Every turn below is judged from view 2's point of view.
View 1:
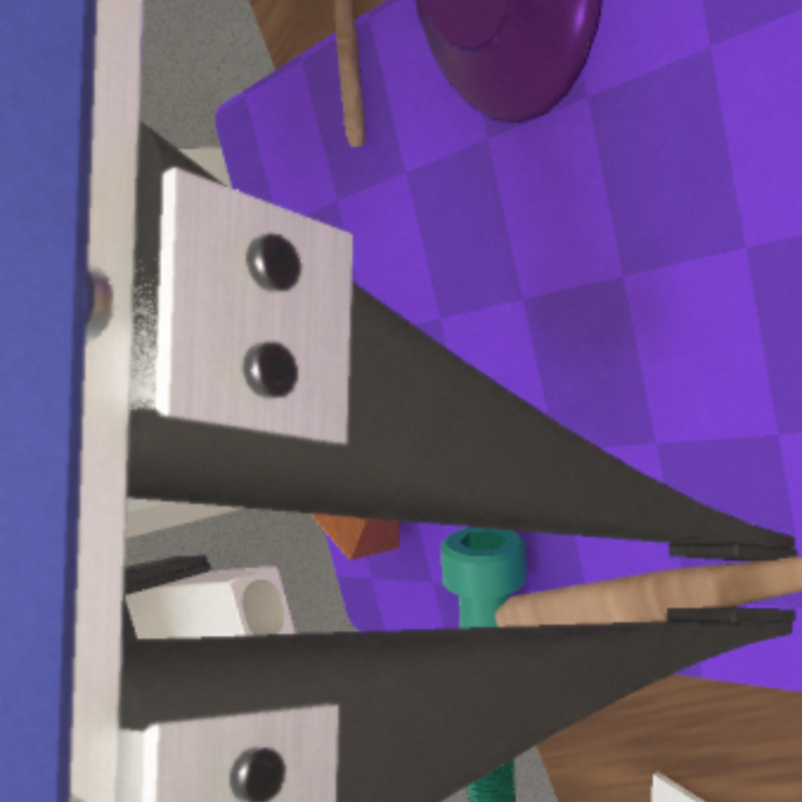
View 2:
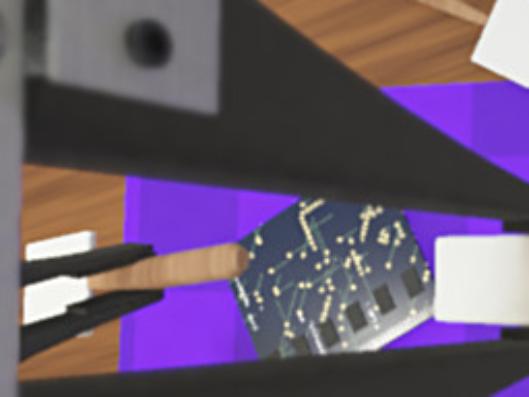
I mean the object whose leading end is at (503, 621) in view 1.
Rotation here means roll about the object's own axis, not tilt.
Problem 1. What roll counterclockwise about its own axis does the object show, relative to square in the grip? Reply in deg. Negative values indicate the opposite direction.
-20
